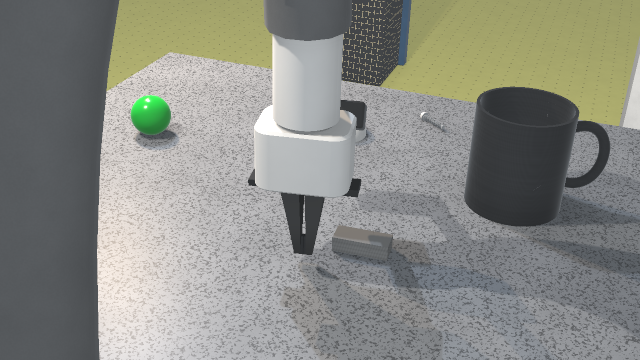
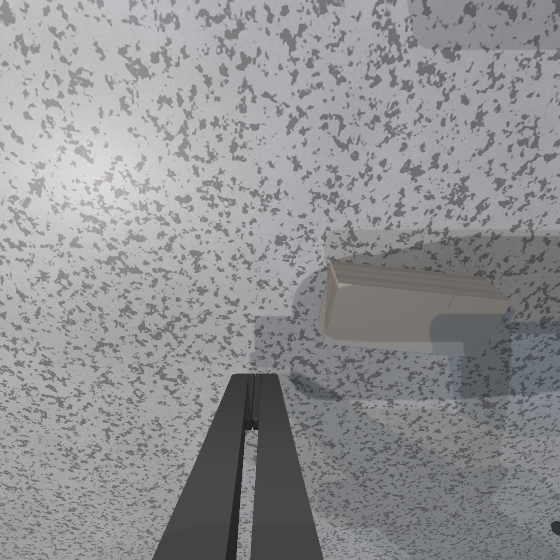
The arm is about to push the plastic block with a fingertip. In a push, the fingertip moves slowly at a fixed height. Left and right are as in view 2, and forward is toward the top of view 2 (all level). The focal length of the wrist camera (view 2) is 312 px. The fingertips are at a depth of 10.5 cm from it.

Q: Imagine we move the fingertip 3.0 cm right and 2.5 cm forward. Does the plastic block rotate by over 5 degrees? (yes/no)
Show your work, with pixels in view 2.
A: The push goes from (255, 378) to (351, 318).
In view 2, it goes mostly right.
The center of mass is at (405, 309).
The push's line passes above the center of mass.
Pushing right, above the center of mass, turns it clockwise.
Answer: yes

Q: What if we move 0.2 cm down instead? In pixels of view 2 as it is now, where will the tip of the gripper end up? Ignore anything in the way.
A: (256, 374)

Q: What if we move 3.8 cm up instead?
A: (246, 501)
